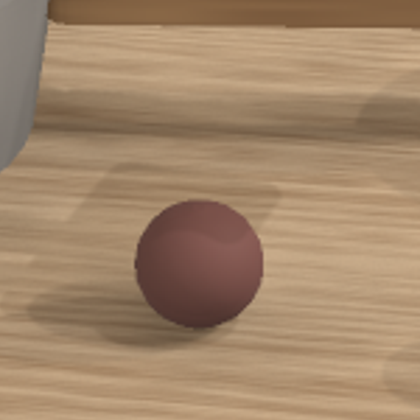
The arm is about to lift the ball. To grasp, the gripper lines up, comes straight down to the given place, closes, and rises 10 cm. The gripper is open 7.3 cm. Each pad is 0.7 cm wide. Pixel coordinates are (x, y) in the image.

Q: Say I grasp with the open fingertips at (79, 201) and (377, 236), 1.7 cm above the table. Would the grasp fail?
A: Yes
